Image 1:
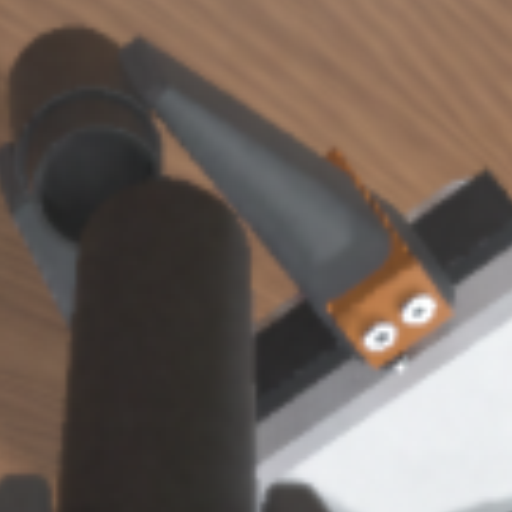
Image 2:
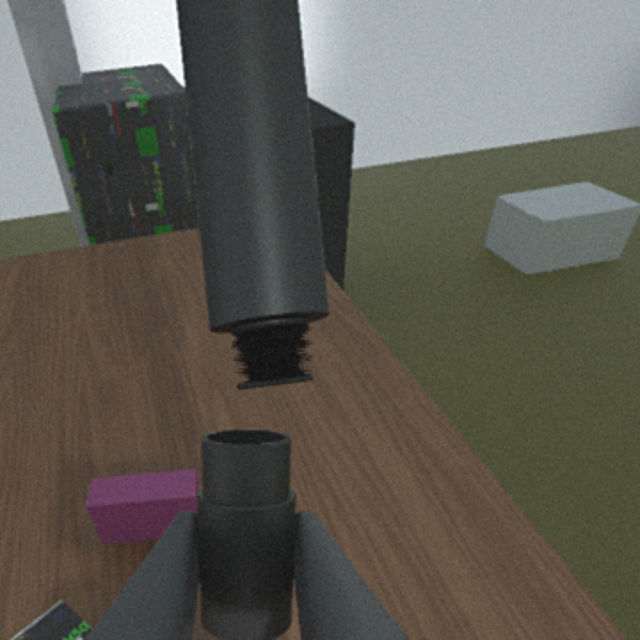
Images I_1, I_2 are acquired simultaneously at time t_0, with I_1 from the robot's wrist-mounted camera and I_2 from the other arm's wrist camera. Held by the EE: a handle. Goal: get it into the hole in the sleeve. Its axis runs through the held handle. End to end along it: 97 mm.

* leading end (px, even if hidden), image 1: (165, 228)
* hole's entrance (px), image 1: (99, 193)
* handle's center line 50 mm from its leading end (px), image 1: (159, 414)
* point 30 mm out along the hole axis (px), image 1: (122, 283)
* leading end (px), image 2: (275, 385)
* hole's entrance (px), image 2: (246, 436)
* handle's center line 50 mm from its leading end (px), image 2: (244, 79)
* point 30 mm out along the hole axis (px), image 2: (245, 281)
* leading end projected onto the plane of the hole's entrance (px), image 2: (274, 441)
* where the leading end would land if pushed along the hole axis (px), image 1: (154, 197)
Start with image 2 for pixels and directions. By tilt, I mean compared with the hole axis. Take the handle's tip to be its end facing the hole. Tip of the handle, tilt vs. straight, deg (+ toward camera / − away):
5°
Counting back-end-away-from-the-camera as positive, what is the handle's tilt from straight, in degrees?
5 degrees
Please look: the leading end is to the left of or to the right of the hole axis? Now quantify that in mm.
right, 6.0 mm
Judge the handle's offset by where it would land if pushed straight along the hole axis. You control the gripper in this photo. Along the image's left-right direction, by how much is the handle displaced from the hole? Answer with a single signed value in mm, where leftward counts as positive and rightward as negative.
-6.0 mm
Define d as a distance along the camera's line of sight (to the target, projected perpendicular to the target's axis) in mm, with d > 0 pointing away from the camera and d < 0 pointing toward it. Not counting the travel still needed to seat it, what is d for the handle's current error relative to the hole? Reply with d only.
-5.6
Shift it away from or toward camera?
Away
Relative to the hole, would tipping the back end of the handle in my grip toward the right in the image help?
Yes
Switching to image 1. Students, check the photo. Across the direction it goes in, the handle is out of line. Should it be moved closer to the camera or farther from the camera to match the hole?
Closer
